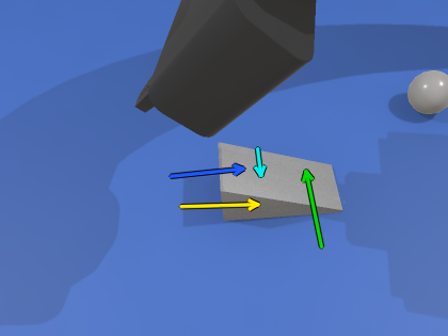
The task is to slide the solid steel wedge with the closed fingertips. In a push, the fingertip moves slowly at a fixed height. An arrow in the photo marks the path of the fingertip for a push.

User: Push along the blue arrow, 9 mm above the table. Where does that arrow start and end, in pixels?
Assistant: From (171, 176) to (243, 168)

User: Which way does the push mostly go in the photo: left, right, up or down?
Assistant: right

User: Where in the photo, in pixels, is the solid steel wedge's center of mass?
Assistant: (263, 184)

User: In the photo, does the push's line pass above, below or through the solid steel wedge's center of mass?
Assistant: Above it

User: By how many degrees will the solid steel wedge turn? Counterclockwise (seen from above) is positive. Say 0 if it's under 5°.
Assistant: -19
